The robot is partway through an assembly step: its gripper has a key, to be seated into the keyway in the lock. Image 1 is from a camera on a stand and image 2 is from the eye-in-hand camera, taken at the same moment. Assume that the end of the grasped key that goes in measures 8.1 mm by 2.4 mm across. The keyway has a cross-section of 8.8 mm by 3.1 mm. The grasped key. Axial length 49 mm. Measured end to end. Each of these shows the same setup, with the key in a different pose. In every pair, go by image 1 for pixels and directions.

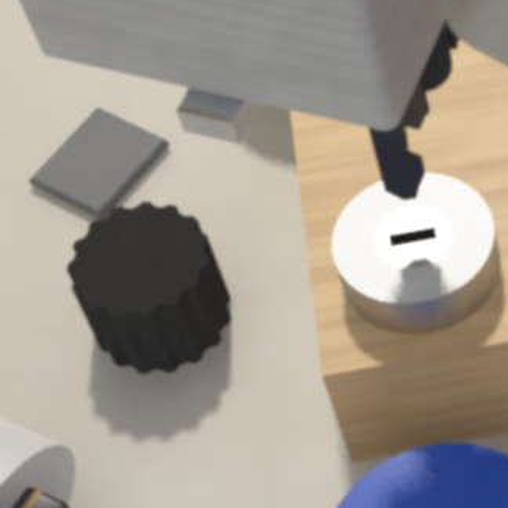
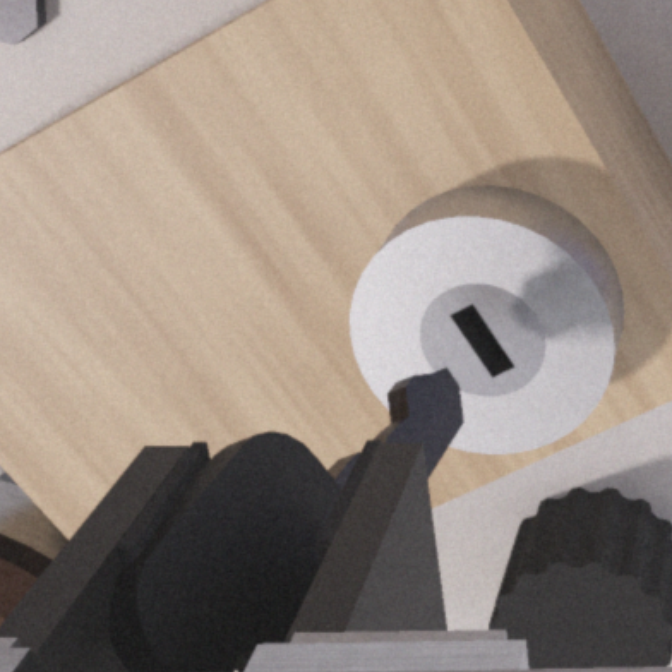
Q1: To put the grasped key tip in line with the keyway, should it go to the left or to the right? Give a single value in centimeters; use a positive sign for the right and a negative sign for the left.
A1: -0.1
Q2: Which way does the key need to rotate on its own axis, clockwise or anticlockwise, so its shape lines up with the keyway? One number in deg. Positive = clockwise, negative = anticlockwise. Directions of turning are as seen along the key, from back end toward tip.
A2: -1
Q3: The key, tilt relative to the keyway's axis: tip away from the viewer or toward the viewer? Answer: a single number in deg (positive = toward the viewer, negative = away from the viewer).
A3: 10
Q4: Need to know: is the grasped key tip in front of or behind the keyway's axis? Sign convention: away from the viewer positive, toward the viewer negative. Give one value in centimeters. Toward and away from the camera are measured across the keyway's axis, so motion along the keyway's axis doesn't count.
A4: 0.2
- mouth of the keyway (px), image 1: (413, 236)
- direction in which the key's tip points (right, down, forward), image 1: [0.08, 0.68, 0.73]
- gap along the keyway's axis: 1.0 cm

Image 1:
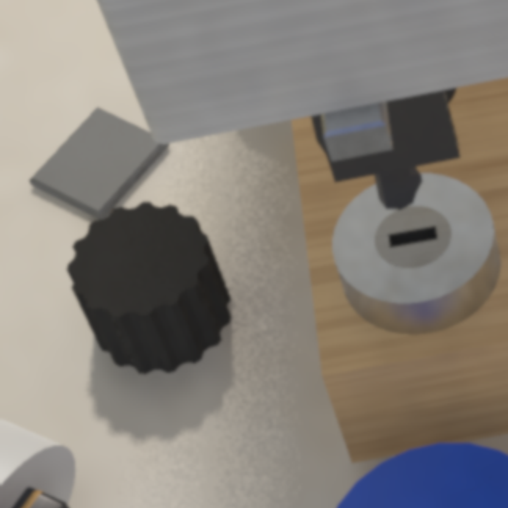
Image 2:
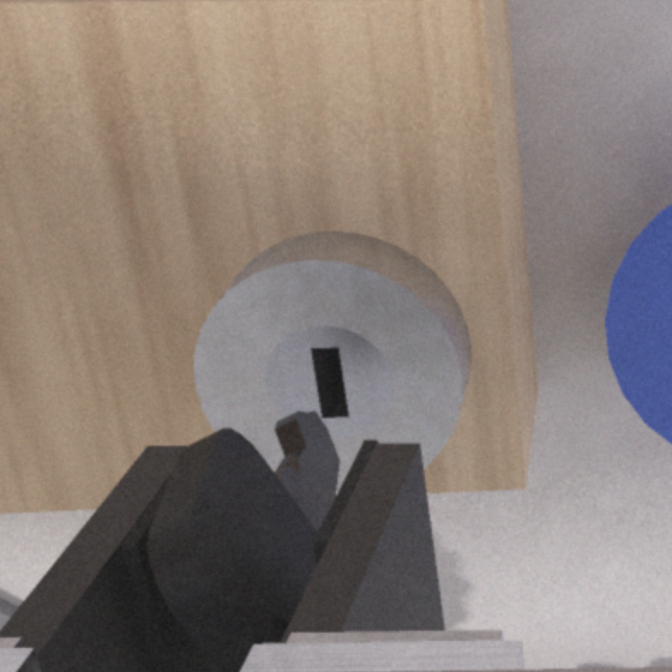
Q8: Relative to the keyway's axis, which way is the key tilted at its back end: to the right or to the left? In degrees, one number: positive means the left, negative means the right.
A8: -2
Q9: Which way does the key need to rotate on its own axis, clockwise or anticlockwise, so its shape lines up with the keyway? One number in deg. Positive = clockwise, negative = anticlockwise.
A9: 24
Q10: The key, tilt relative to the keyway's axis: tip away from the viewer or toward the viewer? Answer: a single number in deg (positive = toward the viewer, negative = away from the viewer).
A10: -8
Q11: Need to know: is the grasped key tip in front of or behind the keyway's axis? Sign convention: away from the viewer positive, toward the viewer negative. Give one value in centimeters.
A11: 0.0
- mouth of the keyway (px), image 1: (413, 236)
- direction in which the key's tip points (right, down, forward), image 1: [-0.04, 0.44, 0.90]
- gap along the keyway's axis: 1.1 cm
